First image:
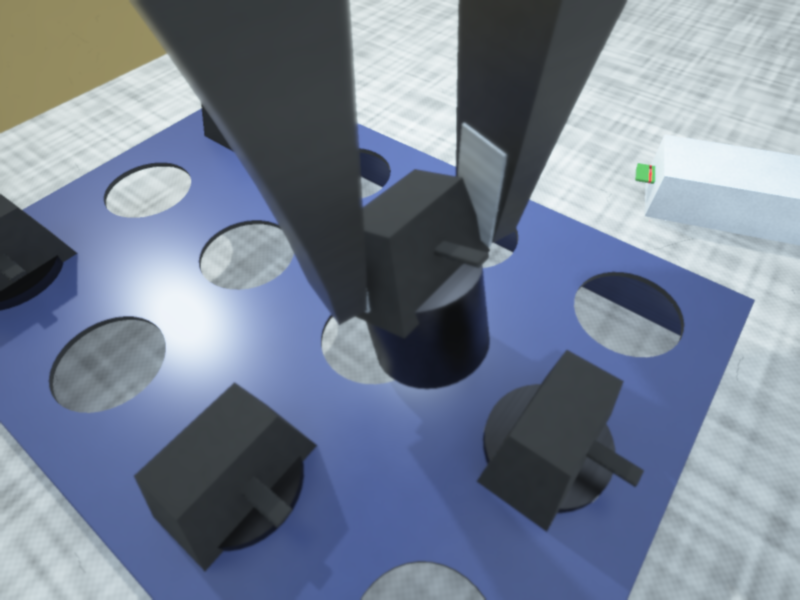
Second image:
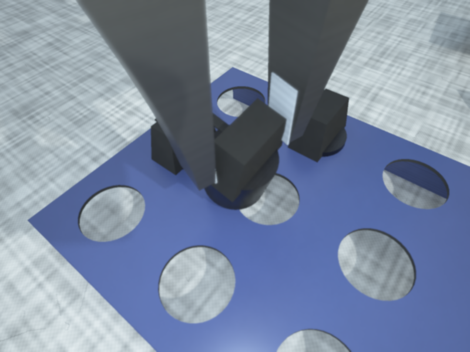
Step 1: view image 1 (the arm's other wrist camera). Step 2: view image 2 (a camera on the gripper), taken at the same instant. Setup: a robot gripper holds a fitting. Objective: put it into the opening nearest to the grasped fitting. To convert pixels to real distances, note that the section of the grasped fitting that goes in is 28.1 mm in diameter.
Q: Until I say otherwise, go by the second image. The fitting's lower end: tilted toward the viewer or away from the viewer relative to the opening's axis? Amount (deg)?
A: away, 12 degrees
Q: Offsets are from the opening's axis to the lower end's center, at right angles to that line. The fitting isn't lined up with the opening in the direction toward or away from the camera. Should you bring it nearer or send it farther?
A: Nearer
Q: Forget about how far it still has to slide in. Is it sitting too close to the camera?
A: No
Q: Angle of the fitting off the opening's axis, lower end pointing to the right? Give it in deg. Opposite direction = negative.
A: -10
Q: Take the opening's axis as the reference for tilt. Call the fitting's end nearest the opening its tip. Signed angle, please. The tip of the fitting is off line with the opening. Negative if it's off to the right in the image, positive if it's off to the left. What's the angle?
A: 10°
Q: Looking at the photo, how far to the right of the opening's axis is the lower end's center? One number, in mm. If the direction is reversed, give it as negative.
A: -15.2
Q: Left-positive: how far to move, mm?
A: -15.2 mm
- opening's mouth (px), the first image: (375, 335)
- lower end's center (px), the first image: (433, 347)
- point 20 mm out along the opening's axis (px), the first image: (369, 287)
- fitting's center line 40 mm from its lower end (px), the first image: (404, 205)
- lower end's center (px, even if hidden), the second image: (233, 180)
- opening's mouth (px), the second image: (267, 196)
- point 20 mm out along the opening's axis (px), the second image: (270, 168)
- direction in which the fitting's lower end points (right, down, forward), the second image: [-0.15, 0.41, 0.90]
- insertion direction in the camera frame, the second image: [0.02, 0.60, 0.80]
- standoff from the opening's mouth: 3.8 mm
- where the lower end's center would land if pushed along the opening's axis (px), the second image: (234, 185)
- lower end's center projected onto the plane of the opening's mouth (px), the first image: (432, 355)
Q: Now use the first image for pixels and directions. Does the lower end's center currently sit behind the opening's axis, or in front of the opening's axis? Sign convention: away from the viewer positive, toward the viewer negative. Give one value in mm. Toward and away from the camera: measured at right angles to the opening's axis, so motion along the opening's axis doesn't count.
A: -6.5
